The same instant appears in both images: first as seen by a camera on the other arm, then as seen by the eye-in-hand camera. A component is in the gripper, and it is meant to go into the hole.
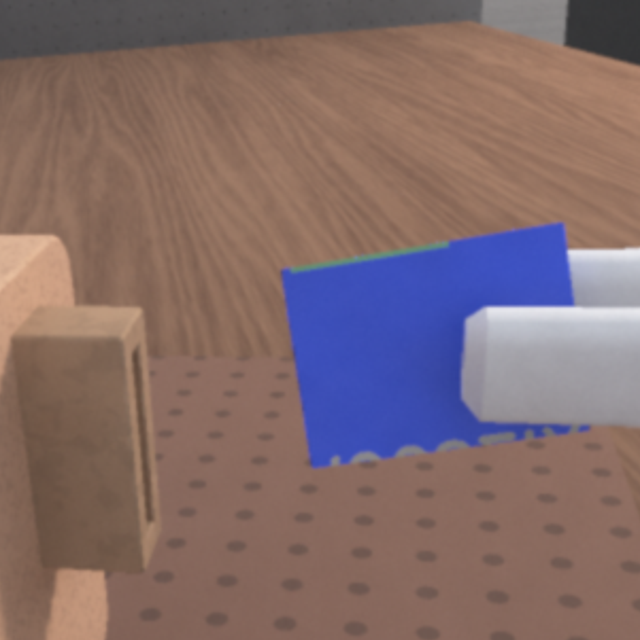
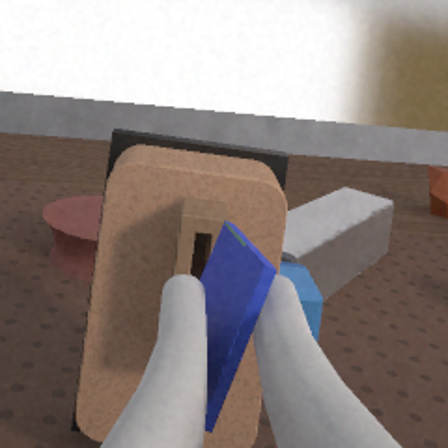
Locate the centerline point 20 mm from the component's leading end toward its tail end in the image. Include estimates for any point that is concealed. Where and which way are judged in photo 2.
(223, 318)
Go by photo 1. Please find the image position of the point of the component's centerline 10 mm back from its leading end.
(381, 356)
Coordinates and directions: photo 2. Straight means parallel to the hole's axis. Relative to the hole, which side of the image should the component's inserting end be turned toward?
Right
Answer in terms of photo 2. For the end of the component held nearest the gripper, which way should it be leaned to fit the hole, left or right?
left
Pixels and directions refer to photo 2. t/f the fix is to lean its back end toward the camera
false
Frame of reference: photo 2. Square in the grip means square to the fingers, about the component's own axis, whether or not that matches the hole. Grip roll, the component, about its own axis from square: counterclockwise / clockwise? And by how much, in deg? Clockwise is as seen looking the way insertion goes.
24 deg clockwise
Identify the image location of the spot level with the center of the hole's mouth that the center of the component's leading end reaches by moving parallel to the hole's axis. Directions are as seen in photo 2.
(203, 244)
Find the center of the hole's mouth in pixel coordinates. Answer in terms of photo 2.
(195, 291)
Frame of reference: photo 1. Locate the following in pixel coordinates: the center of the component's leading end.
(296, 369)
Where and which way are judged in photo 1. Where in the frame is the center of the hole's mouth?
(143, 442)
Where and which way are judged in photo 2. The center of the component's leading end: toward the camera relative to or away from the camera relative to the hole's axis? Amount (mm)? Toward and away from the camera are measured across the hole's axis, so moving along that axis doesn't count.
10 mm toward
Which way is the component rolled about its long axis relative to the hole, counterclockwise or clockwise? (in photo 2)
Clockwise
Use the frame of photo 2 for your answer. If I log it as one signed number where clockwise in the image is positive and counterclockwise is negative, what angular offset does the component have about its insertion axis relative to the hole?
17°
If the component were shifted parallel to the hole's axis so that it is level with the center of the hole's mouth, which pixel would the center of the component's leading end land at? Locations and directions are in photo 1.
(137, 366)
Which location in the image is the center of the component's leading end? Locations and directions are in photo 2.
(204, 281)
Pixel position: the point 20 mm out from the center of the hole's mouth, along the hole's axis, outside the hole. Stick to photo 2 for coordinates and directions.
(196, 336)
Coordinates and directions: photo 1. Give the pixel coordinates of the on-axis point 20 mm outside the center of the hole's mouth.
(302, 447)
